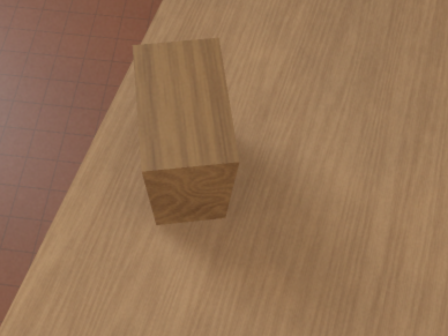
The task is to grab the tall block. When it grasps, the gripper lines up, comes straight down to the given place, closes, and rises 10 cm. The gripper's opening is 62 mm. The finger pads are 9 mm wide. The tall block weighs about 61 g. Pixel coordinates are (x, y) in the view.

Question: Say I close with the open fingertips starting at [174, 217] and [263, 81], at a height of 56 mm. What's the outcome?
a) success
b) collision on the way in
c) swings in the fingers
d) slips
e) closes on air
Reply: d
